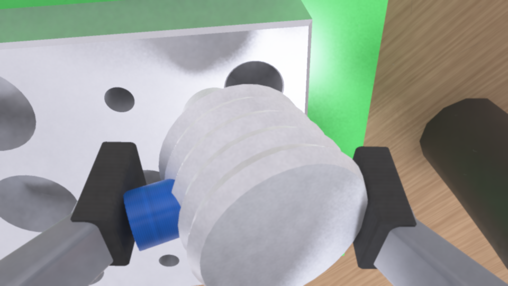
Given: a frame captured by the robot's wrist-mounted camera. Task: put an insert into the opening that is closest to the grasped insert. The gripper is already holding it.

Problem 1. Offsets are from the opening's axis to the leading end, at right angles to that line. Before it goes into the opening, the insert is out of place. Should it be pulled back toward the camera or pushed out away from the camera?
Pushed out
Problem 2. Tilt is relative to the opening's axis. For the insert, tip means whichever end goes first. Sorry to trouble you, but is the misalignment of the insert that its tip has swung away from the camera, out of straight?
Yes
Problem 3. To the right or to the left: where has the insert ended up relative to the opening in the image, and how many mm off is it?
To the left, 17.1 mm
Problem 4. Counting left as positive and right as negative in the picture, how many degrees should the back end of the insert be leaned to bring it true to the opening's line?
18°
